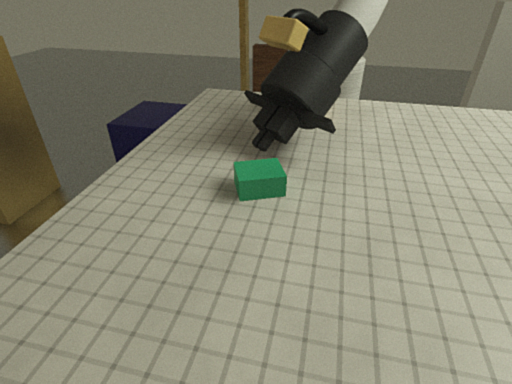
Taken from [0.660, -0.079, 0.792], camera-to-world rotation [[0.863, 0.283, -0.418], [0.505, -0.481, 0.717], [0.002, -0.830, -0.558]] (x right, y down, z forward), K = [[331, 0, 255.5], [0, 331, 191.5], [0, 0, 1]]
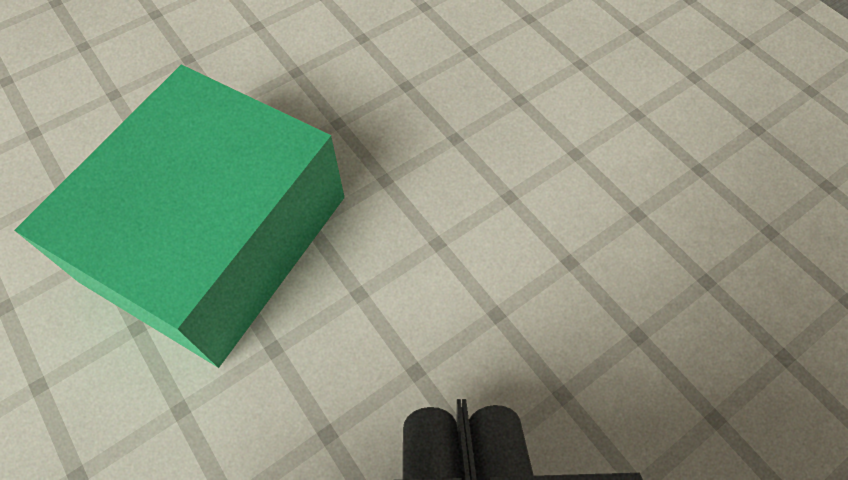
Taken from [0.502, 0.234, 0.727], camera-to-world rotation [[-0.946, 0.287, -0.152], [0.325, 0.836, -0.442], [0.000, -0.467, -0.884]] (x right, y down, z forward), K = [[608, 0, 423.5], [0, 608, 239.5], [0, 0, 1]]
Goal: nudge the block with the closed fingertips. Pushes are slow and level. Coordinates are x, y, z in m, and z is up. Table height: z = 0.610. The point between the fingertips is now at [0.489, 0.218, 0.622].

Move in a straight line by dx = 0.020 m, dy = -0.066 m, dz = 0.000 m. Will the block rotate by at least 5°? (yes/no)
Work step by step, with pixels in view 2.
The push goes from [461, 431] to [259, 156].
In view 2, it goes mostly up.
The center of mass is at [199, 211].
The push's line passes right of the center of mass.
Pushing up, right of the center of mass, turns it counterclockwise.
Answer: yes
